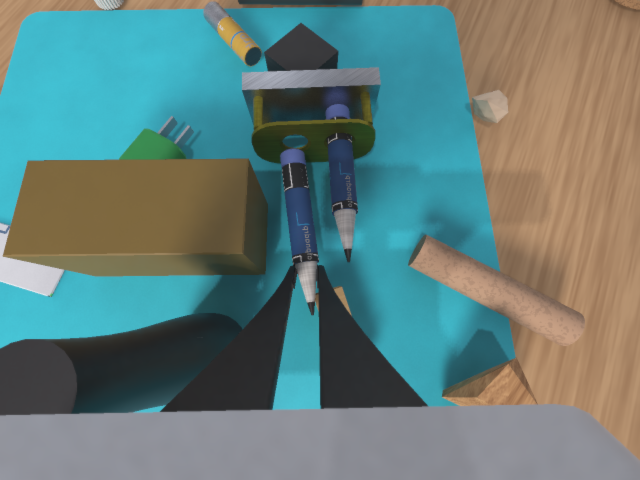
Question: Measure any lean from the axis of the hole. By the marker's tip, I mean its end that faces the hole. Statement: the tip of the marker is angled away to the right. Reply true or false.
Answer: false

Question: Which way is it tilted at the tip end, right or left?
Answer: left

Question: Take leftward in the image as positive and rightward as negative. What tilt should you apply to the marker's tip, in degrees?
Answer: -5.0°

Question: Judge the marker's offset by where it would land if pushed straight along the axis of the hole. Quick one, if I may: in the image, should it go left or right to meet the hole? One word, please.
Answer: right

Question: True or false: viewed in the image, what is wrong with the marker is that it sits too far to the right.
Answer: False

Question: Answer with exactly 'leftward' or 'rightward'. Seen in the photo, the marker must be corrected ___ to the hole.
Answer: rightward

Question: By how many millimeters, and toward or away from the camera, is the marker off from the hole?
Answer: 2.5 mm away from the camera.

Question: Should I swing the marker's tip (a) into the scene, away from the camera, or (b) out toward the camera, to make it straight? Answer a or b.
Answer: a

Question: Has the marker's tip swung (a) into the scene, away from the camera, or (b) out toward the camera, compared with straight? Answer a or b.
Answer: b

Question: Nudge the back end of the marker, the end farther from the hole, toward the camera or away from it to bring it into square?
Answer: Toward the camera
